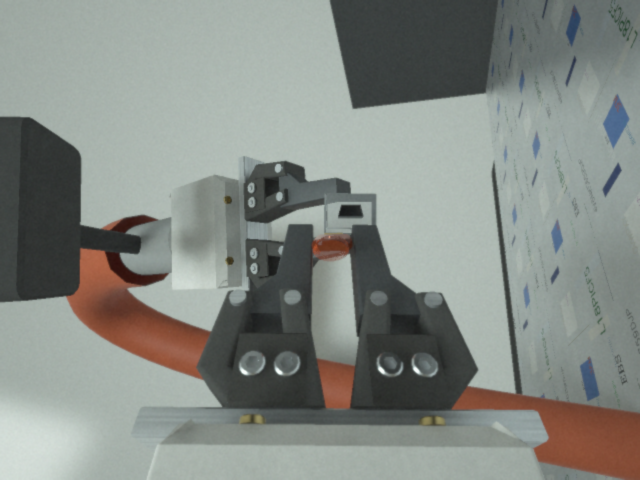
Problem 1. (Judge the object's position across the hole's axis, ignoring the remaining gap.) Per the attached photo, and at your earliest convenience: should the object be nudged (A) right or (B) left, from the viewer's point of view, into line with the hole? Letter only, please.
A

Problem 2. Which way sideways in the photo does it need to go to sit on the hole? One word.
right

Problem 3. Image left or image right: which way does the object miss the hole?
Image left

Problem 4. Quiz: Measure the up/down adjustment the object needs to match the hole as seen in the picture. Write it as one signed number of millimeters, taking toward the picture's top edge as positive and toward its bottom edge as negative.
+11.1 mm

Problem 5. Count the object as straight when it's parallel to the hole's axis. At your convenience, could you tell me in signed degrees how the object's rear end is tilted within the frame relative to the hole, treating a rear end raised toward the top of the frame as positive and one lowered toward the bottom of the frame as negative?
-8°

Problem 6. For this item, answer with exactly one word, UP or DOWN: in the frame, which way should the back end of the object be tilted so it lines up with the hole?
UP
